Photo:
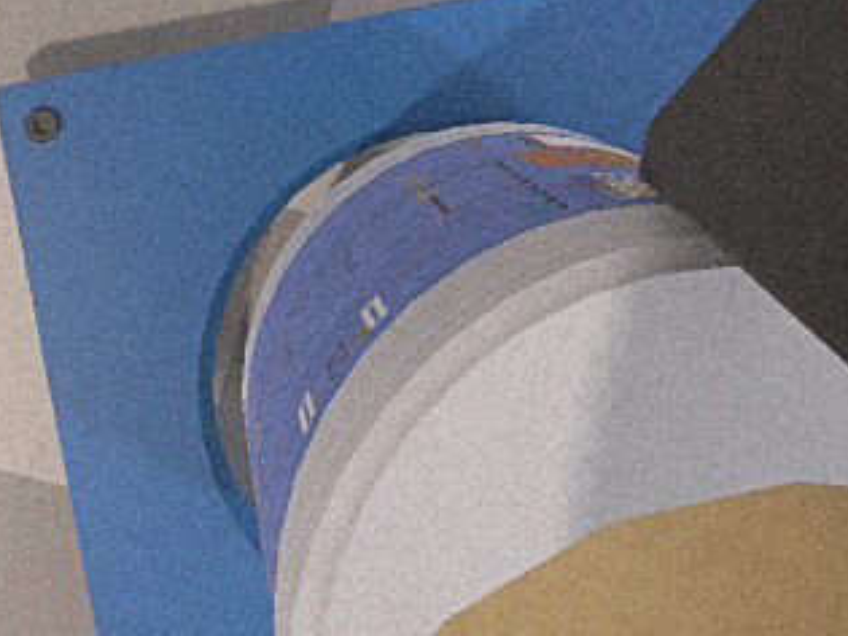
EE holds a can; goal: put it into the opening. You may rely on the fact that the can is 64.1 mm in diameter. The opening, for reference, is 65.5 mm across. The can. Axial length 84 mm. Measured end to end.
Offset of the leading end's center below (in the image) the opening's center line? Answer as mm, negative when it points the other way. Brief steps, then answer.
Leading end at (499, 377), opening at (462, 379)
Gap along the axis ≈ 11.2 mm
Pushed straight in, it lands at (482, 355)
Its miss has a component of 23.7 px up in the image
Scale that way ≈ 7.59 px/mm
Offset = 23.7 / 7.59 = 3.1 mm
So: -3.1
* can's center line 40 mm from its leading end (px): (579, 481)
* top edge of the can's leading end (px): (499, 137)
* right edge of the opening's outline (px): (704, 373)
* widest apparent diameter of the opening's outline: 501 px
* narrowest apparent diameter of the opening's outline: 482 px
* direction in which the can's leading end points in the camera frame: [-0.11, -0.02, 0.99]
